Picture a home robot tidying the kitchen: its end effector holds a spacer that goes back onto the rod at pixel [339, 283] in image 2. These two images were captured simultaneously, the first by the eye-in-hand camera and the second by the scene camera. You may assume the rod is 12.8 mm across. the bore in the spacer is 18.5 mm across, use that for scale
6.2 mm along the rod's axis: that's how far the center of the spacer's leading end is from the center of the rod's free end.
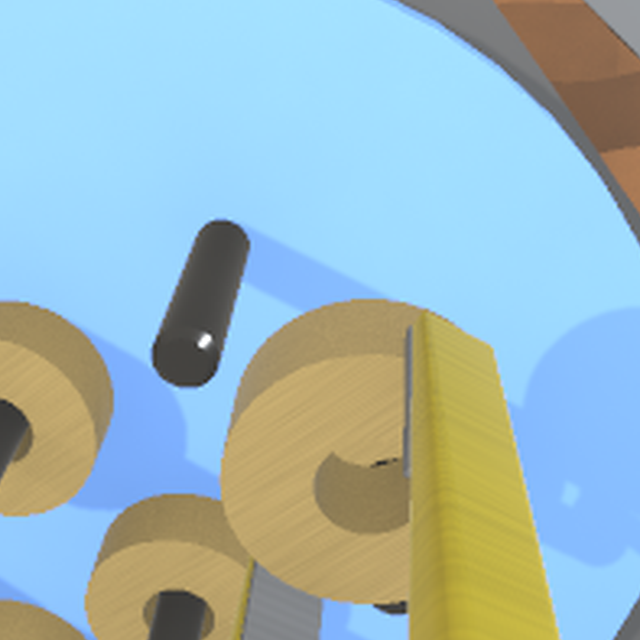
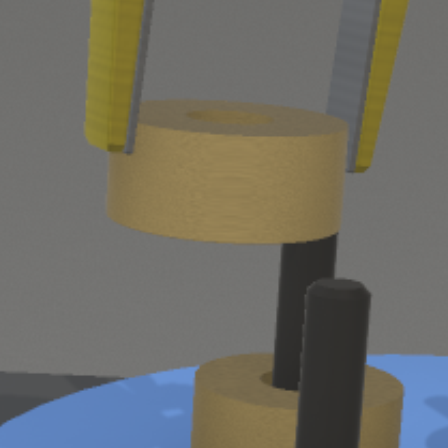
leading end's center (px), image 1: (370,422)
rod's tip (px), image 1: (183,361)
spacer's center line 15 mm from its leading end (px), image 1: (370,467)
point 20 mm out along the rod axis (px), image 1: (166,416)
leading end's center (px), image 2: (223,219)
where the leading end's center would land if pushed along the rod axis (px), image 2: (221,248)
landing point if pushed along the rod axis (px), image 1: (370,405)

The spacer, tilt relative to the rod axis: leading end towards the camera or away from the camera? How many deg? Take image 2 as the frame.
0°

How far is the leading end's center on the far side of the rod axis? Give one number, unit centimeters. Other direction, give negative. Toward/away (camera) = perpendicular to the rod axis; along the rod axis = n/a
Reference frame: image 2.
2.5

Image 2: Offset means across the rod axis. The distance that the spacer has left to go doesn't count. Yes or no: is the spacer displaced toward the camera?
No

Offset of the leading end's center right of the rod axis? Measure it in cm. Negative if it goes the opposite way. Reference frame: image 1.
3.5
